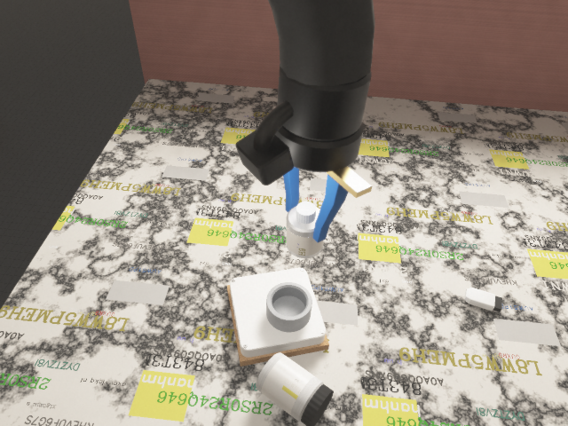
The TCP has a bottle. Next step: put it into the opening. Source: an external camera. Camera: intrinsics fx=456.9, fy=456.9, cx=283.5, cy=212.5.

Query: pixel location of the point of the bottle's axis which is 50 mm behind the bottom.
(306, 212)

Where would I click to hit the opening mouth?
(289, 300)

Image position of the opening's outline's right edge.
(306, 302)

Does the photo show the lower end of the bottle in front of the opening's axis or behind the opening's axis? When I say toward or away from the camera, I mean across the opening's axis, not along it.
Behind

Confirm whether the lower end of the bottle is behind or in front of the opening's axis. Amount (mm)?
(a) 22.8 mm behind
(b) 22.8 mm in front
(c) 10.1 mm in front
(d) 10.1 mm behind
d

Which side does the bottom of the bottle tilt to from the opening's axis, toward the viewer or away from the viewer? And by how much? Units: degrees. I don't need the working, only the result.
Away, 1°

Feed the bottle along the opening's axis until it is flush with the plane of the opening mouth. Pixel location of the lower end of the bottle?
(299, 294)

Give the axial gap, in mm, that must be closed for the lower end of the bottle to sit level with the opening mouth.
87.9 mm

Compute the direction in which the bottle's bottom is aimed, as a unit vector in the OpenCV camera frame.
[0.00, 0.70, 0.71]

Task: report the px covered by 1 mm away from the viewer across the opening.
0.7

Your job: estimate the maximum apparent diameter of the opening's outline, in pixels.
35 px

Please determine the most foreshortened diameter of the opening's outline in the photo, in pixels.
29 px

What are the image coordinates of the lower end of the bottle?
(304, 245)

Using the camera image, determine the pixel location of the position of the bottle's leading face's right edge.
(321, 246)
